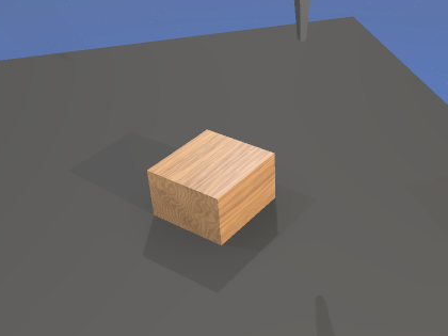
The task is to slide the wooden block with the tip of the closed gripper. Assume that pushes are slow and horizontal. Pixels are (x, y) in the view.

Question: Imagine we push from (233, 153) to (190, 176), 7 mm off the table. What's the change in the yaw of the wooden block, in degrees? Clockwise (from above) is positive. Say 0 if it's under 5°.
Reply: -27

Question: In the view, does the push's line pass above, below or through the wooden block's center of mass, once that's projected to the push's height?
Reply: Above it

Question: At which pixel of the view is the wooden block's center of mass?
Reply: (213, 184)

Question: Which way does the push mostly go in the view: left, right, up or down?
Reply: left
